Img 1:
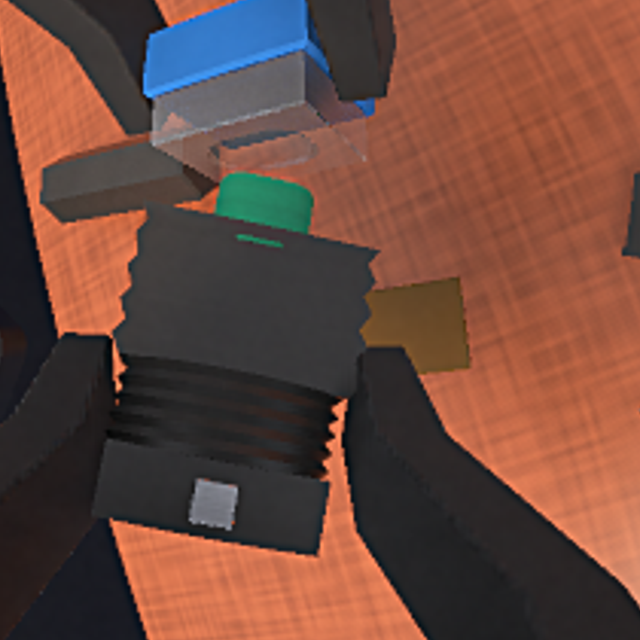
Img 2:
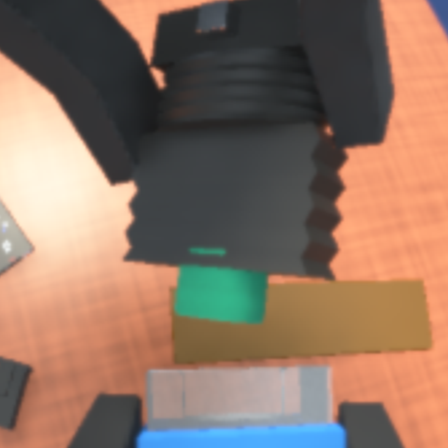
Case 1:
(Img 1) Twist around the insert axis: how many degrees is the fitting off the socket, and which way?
38°, clockwise
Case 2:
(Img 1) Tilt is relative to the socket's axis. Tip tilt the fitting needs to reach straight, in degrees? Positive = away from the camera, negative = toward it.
-4°
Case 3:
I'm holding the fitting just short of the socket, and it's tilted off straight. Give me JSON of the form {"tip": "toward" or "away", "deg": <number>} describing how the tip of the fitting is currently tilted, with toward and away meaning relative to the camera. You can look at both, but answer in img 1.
{"tip": "away", "deg": 4}
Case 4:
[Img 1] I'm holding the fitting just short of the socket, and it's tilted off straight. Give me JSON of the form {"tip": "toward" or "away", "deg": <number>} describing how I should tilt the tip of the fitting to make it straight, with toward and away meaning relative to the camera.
{"tip": "toward", "deg": 4}
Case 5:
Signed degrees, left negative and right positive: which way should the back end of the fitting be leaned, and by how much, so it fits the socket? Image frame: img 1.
+10°
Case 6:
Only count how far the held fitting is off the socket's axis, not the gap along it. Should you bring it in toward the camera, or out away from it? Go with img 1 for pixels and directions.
Out away from it
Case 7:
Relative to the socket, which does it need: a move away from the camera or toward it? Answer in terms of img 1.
away
